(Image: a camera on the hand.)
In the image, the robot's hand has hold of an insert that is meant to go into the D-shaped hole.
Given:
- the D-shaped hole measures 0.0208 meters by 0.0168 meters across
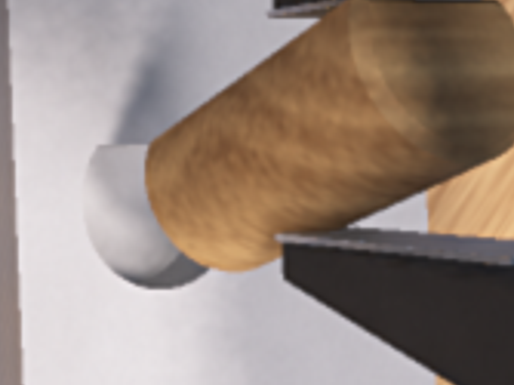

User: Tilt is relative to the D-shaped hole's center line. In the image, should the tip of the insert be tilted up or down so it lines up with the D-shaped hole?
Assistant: up

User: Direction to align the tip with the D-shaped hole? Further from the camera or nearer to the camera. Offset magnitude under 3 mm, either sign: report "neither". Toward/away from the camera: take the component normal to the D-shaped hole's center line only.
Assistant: neither
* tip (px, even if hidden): (217, 189)
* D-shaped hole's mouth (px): (163, 199)
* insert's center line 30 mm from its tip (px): (399, 81)
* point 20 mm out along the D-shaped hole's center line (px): (261, 201)
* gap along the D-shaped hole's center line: 14 mm
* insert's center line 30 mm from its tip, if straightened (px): (412, 190)
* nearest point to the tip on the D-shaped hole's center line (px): (227, 200)
